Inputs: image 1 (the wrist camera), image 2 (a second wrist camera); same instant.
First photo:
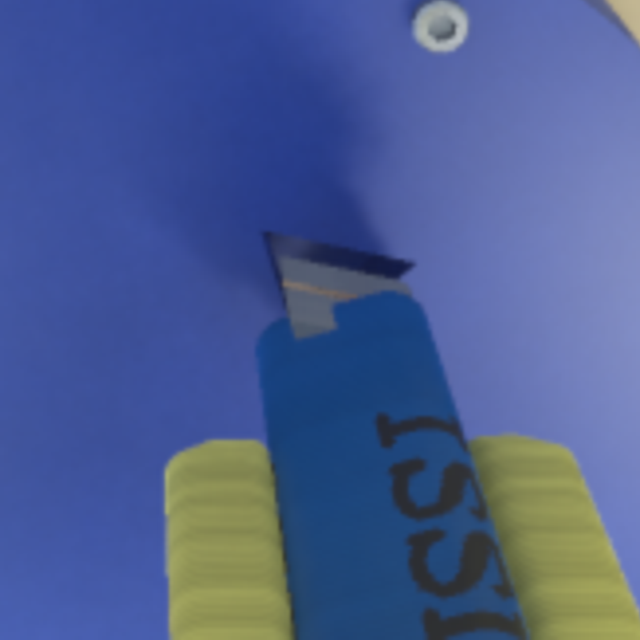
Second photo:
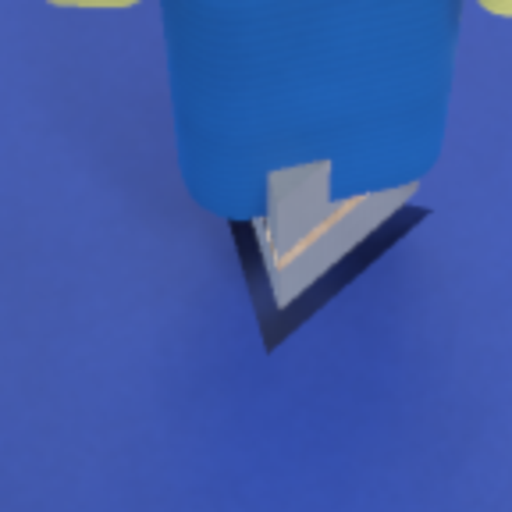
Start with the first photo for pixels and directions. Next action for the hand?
It's lined up and straight, so slide it straight in.
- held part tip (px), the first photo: (333, 300)
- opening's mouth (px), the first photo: (327, 287)
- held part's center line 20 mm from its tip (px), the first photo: (373, 481)
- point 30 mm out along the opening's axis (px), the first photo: (391, 579)
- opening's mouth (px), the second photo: (303, 239)
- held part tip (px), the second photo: (308, 219)
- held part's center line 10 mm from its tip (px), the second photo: (311, 73)
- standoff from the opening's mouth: 1.7 mm
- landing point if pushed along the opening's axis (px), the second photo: (308, 240)
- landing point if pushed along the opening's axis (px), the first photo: (330, 287)
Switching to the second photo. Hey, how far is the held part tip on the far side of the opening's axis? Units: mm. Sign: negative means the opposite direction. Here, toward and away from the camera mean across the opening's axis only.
-0.1
